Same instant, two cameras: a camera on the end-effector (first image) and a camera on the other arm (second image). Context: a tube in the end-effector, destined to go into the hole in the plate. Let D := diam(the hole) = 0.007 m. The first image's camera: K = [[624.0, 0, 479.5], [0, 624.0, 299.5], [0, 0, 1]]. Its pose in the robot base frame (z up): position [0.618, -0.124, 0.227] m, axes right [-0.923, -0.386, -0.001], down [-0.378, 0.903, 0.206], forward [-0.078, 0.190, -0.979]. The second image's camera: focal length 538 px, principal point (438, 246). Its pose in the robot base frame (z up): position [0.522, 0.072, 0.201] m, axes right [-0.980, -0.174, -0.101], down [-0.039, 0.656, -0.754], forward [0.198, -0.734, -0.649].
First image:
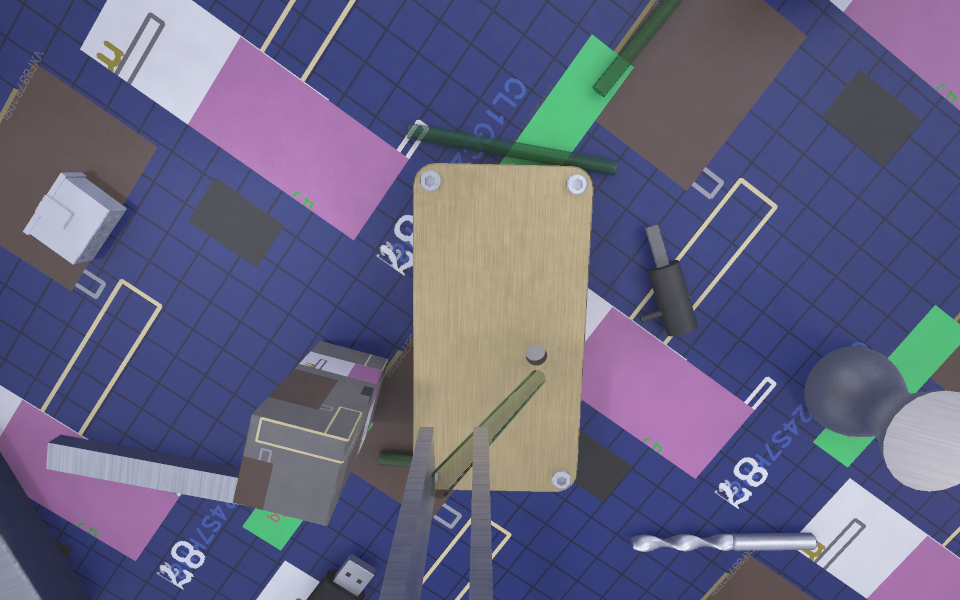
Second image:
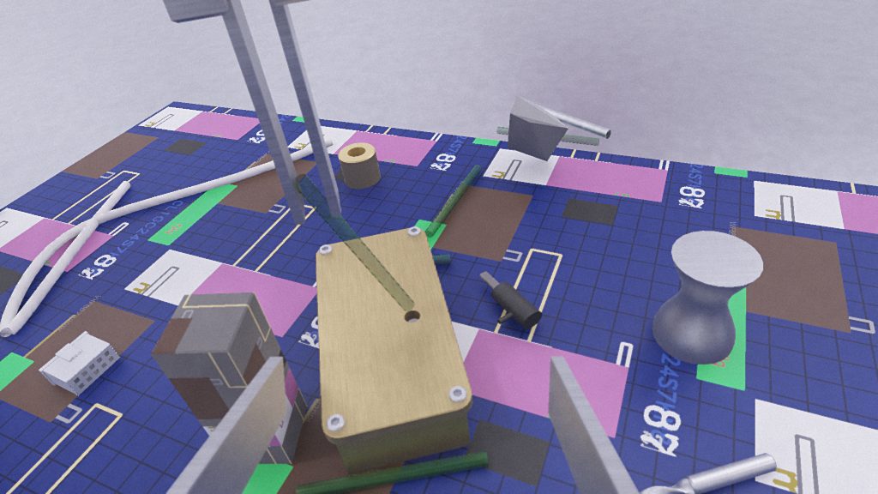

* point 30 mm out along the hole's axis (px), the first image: (545, 386)
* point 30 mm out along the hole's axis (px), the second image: (402, 265)
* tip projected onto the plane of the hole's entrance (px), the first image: (534, 367)
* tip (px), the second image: (409, 306)
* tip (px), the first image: (537, 378)
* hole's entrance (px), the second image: (412, 316)
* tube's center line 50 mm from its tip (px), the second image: (340, 226)
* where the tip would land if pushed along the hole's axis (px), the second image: (412, 323)
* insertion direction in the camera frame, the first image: [0.00, -0.21, 0.98]
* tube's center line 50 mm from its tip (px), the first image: (478, 441)

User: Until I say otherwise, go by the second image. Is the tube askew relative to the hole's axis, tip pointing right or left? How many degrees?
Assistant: right, 21°

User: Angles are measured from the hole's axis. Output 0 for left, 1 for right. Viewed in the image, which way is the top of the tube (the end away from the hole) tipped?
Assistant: 0
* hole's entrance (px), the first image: (536, 355)

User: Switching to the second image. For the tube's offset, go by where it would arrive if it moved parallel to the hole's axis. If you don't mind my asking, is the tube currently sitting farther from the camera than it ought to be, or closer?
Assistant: closer

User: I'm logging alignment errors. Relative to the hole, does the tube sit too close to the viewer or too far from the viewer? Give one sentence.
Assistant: It sits too close to the viewer.
